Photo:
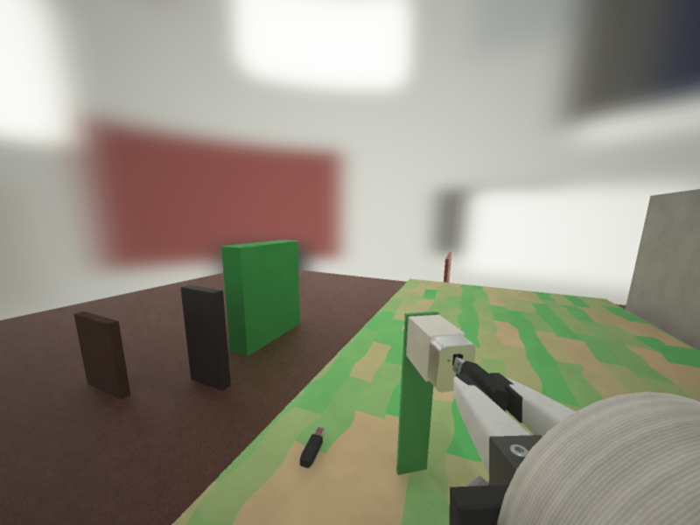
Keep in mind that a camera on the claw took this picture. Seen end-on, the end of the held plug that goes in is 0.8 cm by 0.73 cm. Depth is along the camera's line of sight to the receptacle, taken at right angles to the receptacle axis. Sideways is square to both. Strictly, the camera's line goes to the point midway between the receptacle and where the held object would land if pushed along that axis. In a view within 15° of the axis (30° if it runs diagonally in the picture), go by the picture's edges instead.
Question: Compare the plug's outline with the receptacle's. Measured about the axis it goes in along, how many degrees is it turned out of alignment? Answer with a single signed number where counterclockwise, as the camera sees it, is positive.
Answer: -16 degrees
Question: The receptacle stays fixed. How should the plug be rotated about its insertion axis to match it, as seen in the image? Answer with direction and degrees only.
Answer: counterclockwise 16 degrees
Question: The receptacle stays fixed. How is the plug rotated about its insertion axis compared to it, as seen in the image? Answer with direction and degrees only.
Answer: clockwise 16 degrees
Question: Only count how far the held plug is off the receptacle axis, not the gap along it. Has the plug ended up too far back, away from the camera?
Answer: No
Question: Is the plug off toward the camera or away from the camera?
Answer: toward the camera
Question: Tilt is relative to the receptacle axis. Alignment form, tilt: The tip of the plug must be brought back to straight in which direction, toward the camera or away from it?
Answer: The tip must be brought back 14° toward the camera.
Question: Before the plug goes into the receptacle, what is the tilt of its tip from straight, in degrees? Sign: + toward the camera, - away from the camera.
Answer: -14°
